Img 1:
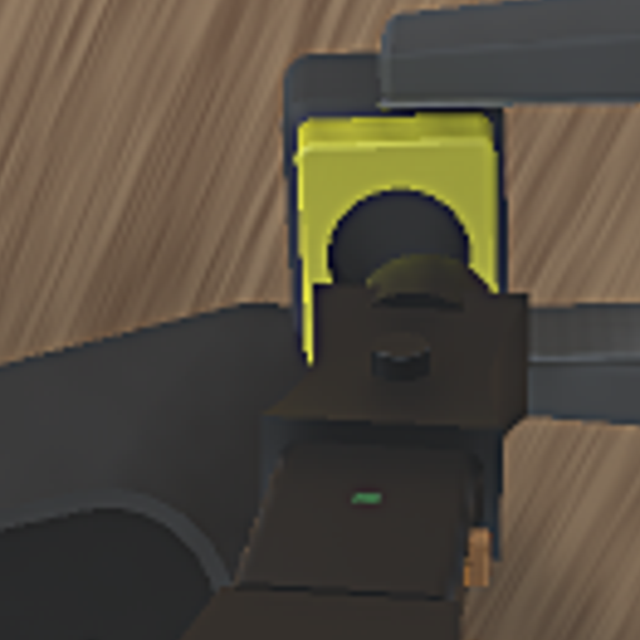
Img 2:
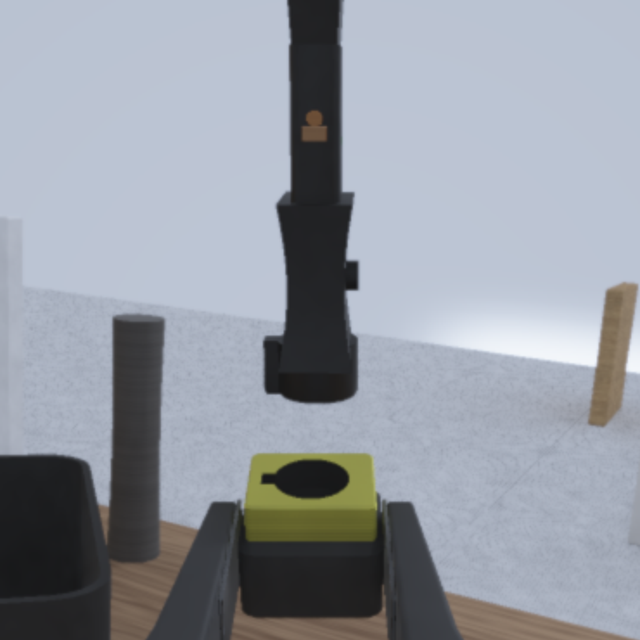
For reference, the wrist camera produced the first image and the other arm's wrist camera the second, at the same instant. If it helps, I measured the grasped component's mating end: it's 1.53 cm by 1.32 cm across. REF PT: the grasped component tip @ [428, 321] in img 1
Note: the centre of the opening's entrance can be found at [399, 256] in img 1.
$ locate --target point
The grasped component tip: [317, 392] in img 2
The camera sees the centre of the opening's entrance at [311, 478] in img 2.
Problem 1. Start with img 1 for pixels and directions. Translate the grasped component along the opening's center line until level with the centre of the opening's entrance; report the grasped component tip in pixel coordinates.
[422, 242]
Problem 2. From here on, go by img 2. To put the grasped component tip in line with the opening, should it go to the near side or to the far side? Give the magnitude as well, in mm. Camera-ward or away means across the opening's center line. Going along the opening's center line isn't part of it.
2.2 mm to the far side
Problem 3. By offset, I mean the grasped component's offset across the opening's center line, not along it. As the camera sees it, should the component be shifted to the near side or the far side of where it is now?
the far side
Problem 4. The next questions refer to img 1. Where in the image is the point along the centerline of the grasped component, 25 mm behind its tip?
[392, 449]
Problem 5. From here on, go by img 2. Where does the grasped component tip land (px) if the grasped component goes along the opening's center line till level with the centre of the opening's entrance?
[318, 485]
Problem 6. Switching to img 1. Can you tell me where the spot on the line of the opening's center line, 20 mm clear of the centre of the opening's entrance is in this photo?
[404, 345]
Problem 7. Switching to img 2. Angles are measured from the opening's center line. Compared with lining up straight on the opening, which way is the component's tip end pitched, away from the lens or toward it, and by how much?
Toward the lens, 8.5°
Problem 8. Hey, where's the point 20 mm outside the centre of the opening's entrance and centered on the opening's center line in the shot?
[310, 376]
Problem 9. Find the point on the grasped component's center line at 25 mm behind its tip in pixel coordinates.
[317, 240]
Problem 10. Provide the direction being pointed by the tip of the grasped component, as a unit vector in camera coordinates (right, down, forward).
[0.00, 0.95, 0.31]
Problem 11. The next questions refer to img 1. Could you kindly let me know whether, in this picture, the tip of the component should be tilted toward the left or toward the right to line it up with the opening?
The tip should be tilted toward the left.
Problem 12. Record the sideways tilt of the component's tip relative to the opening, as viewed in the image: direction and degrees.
Right, 8.5°
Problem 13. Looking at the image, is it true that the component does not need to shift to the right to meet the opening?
Yes
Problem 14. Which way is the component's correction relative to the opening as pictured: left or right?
Left
